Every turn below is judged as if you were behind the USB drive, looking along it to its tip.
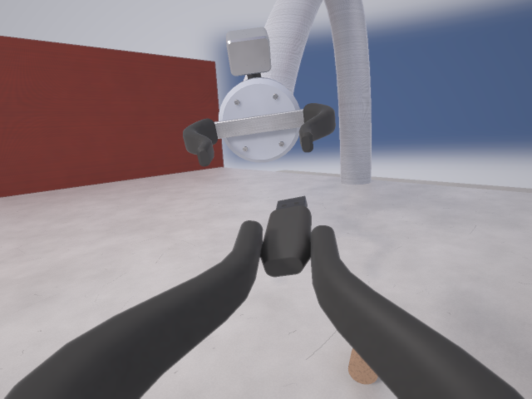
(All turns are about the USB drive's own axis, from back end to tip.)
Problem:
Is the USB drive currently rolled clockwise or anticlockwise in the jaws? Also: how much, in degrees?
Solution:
17° anticlockwise
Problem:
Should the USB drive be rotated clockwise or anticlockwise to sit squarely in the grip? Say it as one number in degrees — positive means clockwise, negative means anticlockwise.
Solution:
17
